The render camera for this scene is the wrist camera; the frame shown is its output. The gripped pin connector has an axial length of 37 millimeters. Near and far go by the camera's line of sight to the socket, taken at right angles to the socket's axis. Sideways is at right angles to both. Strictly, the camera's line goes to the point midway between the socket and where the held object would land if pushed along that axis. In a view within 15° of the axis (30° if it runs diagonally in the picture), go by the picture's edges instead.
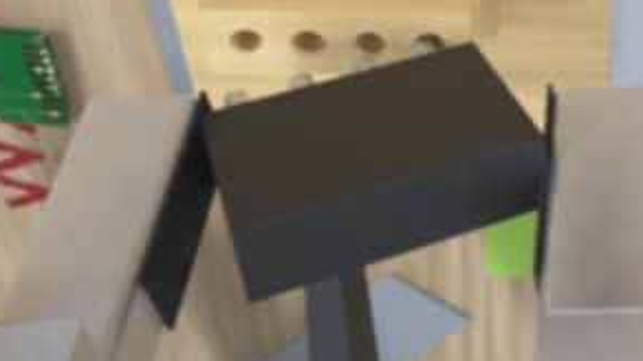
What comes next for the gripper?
Swing the gripped pin connector's rear end 17° left and 24° away from the camera, pivoting on its leading end. Roll it 3° clockwise, as seen from its rear end. Then guide it straight in.
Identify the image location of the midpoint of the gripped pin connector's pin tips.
(332, 75)
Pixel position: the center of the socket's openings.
(339, 44)
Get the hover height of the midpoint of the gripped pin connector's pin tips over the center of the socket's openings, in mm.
5.9 mm
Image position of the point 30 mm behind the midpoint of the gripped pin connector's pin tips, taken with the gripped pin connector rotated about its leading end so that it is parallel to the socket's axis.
(279, 262)
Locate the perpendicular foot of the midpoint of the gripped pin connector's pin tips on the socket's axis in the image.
(331, 75)
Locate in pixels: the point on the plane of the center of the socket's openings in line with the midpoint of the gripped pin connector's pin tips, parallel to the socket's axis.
(341, 44)
